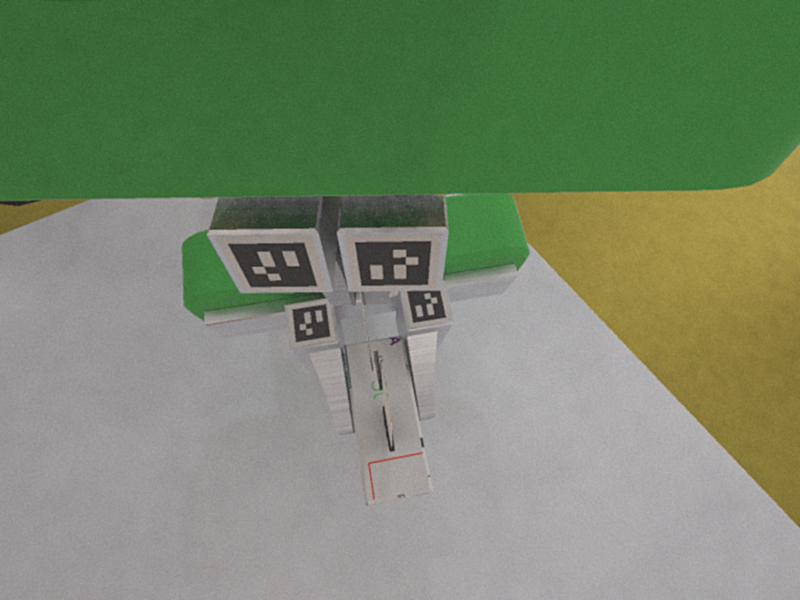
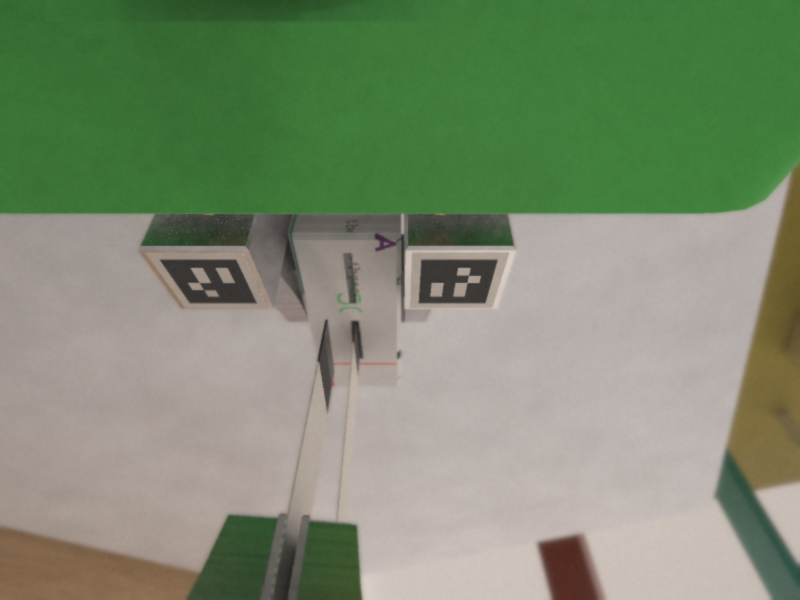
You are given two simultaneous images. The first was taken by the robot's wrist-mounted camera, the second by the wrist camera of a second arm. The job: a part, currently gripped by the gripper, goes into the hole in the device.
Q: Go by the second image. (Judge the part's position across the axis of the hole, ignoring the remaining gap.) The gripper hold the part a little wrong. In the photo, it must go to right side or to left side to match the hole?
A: Right side
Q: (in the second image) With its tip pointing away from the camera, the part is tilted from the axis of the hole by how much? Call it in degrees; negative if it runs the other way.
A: +7
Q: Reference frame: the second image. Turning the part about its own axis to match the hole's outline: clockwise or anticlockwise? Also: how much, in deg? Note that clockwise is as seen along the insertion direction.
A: 1° anticlockwise
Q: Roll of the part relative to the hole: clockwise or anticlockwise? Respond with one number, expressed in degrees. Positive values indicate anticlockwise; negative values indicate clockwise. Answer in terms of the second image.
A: -1
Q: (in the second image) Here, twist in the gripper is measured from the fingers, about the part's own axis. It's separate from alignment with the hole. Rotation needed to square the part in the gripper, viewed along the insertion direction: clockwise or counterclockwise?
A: Clockwise
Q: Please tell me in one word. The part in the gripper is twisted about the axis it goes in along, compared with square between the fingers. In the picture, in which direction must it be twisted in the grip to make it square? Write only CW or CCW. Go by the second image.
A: CW
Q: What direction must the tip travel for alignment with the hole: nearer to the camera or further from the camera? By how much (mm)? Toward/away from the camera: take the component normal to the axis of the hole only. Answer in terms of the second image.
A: 1 mm further
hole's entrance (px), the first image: (378, 369)
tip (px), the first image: (369, 351)
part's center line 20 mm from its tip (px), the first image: (365, 321)
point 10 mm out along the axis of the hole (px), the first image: (377, 361)
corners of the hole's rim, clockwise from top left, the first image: (372, 350), (377, 350), (384, 389), (379, 390)
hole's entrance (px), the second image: (350, 280)
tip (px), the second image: (330, 346)
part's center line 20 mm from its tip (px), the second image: (313, 441)
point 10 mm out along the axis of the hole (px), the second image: (346, 314)
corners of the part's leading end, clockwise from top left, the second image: (325, 320), (327, 320), (334, 371), (332, 370)
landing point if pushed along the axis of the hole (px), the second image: (339, 277)
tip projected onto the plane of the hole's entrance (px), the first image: (372, 368)
